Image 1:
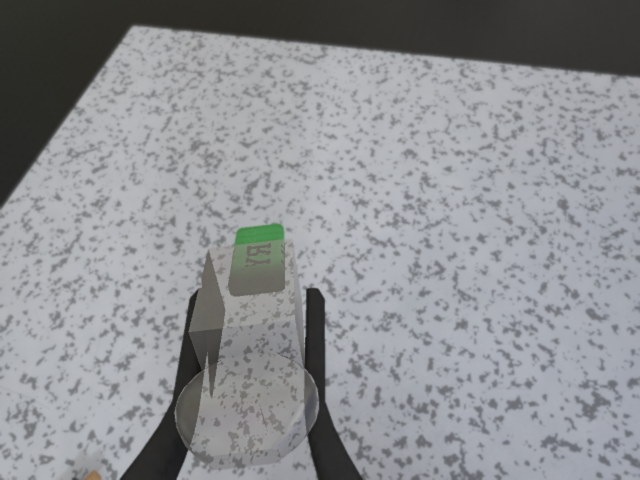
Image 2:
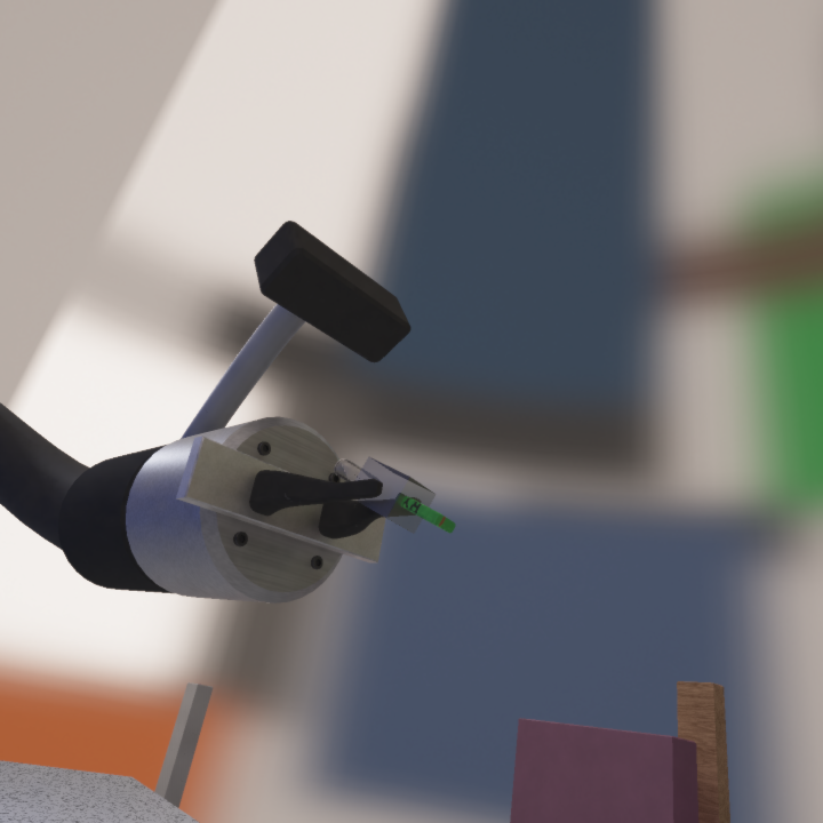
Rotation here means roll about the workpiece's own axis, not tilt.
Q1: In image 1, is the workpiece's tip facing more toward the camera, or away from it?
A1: Away
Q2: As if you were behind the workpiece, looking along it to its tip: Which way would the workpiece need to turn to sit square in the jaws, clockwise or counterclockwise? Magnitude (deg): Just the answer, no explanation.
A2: 6° clockwise
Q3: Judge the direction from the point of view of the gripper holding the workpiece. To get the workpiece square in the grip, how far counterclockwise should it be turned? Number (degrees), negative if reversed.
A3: -6
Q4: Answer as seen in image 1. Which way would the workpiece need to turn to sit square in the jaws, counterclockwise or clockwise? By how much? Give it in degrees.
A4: 6° clockwise
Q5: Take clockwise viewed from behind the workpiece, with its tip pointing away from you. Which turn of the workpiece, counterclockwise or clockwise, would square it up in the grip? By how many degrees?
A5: 6° clockwise
